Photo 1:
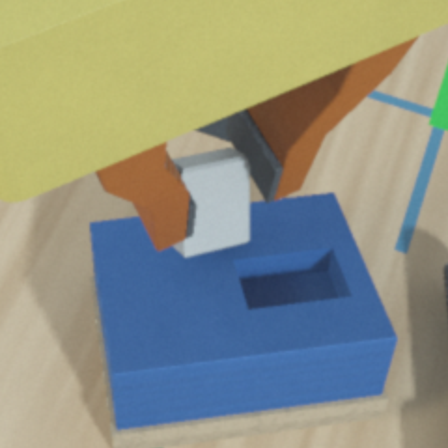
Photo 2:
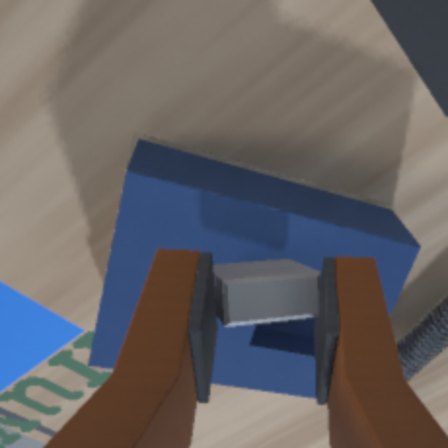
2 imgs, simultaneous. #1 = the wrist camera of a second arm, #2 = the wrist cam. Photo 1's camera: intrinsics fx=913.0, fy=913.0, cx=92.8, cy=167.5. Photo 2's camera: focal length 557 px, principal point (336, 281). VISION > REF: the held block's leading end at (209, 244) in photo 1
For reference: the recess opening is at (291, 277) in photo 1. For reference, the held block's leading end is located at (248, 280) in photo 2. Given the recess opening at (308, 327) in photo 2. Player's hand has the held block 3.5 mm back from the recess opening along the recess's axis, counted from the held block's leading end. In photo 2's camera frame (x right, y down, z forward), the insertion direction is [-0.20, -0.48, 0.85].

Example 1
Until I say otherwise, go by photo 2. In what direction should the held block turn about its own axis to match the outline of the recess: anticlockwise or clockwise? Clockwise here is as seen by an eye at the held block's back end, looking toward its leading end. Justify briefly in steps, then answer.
Across its leading end, its midline runs from (247, 265) to (249, 295)
Matched to the recess, that would run from (252, 265) to (245, 295)
So it's rolled about 16° anticlockwise
=> Clockwise
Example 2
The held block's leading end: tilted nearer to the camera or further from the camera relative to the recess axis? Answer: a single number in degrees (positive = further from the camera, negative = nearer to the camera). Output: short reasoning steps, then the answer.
Leading end at (248, 280)
20 mm back along its center line: (269, 296)
If it were straight, that would be at (256, 331)
The difference has a component of 27.1 px nearer to the camera
At about 4.52 px/mm, that's 27.1 / 4.52 = 6.0 mm
Its back end leans asin(6.0 / 20) = 17° that way, so its leading end points further from the camera
=> +17
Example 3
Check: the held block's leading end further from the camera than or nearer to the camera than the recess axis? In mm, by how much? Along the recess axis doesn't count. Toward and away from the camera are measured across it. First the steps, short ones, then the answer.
Photo 2: leading end at (248, 280), recess at (308, 327)
Photo 1: leading end at (209, 244), recess at (291, 277)
Let g be the gap along the axis, d the offset away from photo 2's camera, and s the offset to the right in photo 2
s ≈ -11.0 mm
In photo 2 it looks -13.7 mm out along the axis: 0.57 g + 0.82 d + 0.06 s = -13.7
In photo 1 it looks 5.0 mm out along the axis: 0.64 g - 0.5 d + 0.58 s = 5.0
Solving: g = 3.5 mm, d = -18.3 mm
=> 18.3 mm nearer
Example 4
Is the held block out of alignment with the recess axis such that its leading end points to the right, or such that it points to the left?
Left
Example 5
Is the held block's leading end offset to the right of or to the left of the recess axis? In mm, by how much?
11.0 mm left
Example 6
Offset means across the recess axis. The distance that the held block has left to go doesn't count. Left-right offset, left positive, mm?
11.0 mm
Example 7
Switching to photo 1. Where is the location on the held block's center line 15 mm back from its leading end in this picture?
(208, 190)
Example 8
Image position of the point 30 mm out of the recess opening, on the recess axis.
(303, 192)
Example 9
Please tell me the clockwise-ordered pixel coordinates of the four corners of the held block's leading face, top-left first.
(173, 246), (231, 232), (244, 243), (186, 257)
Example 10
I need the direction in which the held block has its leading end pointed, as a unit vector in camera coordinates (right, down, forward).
[0.06, 0.92, 0.38]
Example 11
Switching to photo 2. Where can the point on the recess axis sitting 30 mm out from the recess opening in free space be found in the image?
(333, 411)
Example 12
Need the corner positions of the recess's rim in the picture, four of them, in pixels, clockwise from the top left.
(267, 289), (367, 310), (345, 361), (249, 345)
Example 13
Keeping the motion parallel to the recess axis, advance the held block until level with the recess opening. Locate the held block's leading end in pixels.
(247, 273)
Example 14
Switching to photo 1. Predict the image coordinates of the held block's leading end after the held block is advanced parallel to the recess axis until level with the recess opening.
(208, 253)
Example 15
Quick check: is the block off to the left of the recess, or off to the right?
It's off to the left.
